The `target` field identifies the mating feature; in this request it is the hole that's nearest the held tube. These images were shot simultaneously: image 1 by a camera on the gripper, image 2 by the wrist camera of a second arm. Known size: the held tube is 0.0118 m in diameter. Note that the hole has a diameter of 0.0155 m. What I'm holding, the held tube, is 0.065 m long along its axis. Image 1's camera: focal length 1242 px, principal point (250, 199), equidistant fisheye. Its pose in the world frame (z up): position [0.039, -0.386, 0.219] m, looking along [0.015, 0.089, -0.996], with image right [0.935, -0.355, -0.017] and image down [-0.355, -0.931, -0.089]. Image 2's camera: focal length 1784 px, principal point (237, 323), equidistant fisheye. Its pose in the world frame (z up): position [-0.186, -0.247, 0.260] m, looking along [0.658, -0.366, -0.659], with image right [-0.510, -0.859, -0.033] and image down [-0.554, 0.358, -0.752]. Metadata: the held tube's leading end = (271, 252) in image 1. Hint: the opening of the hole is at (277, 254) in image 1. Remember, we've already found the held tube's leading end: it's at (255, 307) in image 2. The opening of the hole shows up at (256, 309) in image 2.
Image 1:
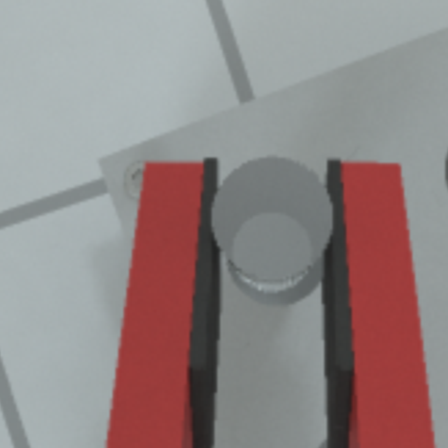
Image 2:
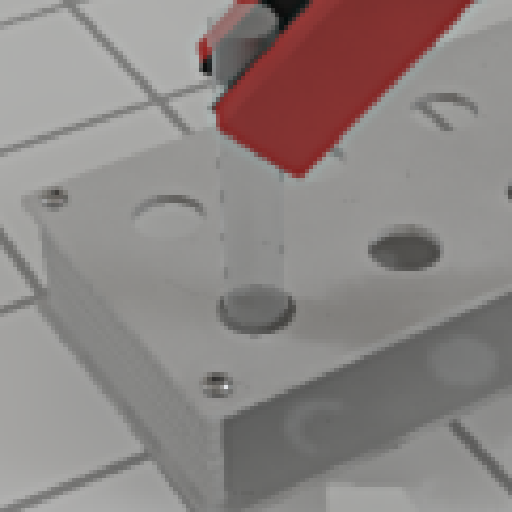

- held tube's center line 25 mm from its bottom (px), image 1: (272, 242)
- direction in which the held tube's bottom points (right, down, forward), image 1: [0.02, 0.09, 1.00]
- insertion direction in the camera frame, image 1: [0.02, 0.09, 1.00]
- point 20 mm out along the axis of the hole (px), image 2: (253, 229)
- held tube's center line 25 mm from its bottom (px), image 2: (251, 205)
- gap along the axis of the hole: 1.3 mm
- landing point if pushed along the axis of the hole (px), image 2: (255, 312)
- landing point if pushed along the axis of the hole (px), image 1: (271, 252)

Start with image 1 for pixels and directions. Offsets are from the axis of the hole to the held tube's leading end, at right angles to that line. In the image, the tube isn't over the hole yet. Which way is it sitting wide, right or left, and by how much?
Left, 0.8 mm

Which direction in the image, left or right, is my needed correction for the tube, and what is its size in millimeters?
Right, 0.8 mm

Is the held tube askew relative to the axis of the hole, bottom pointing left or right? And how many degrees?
0°

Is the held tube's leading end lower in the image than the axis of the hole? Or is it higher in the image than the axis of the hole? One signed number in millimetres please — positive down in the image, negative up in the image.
-0.2
